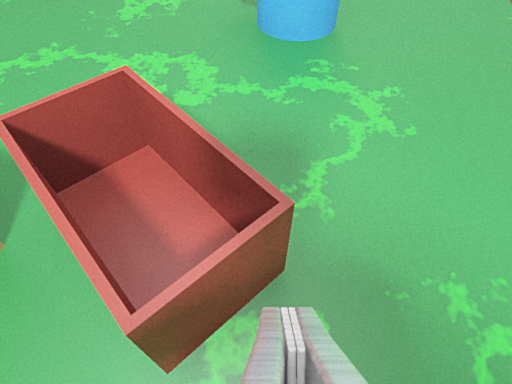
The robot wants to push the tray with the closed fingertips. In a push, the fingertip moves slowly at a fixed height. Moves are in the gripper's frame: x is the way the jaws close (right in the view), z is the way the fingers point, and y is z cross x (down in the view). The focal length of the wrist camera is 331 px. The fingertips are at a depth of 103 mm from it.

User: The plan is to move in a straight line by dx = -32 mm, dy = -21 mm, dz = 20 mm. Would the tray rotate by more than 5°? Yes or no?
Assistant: No

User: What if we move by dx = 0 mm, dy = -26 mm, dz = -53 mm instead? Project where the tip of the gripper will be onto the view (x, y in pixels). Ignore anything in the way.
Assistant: [323, 370]

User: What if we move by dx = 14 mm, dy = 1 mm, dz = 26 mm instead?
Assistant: [317, 305]
